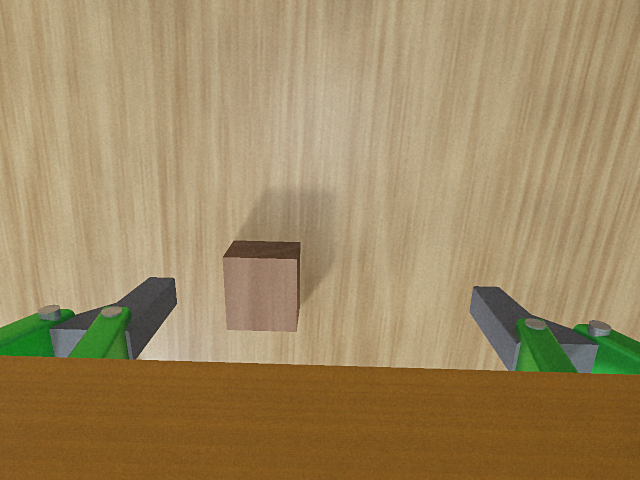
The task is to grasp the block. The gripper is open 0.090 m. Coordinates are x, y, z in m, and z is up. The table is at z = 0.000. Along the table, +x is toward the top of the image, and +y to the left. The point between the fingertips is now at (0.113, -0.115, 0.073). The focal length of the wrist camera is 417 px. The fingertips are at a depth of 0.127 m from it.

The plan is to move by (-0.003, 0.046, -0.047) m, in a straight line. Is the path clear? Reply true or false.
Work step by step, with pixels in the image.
Path of the gripper's tip: (323, 295) to (214, 250)
Height above the table: 0.073 m to 0.026 m
Nothing is in the way.
Answer: true

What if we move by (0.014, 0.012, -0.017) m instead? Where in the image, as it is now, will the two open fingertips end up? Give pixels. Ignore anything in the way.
(153, 230) and (422, 237)

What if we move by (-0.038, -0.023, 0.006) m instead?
(252, 407) and (535, 416)
